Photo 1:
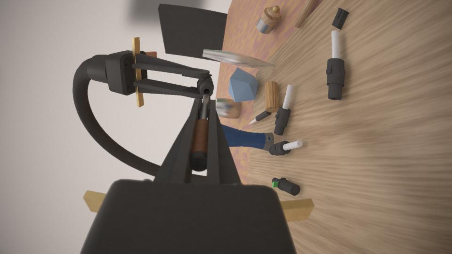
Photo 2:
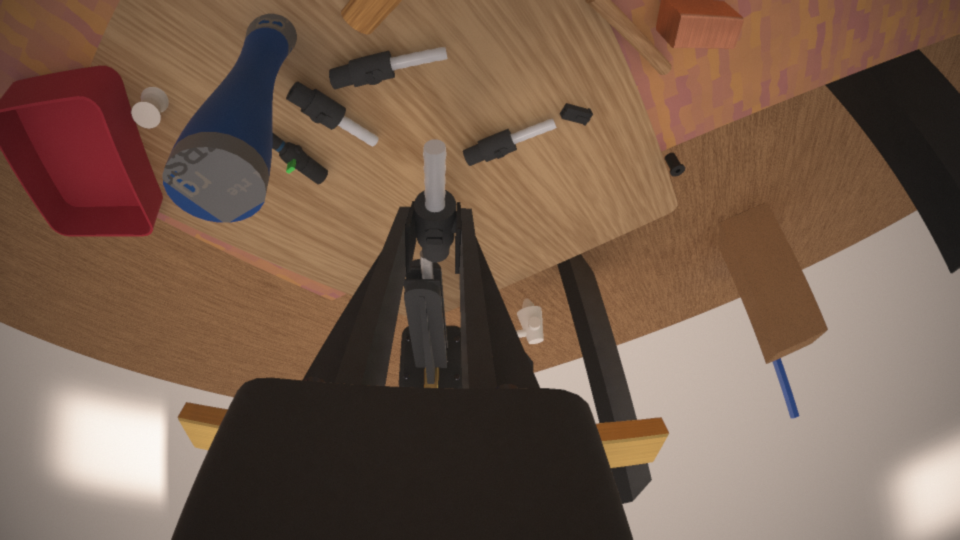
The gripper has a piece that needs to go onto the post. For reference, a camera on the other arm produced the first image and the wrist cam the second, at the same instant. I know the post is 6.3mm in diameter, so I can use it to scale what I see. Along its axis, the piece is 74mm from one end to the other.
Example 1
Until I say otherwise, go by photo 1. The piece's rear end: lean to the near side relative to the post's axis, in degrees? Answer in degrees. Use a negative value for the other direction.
1
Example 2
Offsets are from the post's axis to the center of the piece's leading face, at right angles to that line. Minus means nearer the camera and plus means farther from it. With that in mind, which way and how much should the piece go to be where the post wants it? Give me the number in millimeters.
+5 mm
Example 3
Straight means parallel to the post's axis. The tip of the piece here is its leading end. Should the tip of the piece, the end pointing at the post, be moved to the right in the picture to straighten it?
No
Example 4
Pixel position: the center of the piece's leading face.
(206, 91)
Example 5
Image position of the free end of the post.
(206, 96)
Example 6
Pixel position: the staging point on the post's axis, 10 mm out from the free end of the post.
(206, 93)
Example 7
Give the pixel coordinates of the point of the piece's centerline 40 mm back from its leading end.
(205, 81)
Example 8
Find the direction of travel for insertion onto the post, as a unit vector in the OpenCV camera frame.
[0.07, 0.46, -0.88]
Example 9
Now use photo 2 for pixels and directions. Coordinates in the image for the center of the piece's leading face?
(435, 250)
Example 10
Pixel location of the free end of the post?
(425, 253)
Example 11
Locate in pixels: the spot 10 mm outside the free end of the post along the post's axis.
(424, 241)
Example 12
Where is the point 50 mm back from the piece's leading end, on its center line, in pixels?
(434, 188)
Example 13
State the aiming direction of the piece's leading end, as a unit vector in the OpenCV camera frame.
[-0.09, 0.48, 0.87]
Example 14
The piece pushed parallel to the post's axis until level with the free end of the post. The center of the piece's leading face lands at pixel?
(435, 253)
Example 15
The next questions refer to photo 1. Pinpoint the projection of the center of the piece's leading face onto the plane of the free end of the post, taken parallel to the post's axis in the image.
(206, 92)
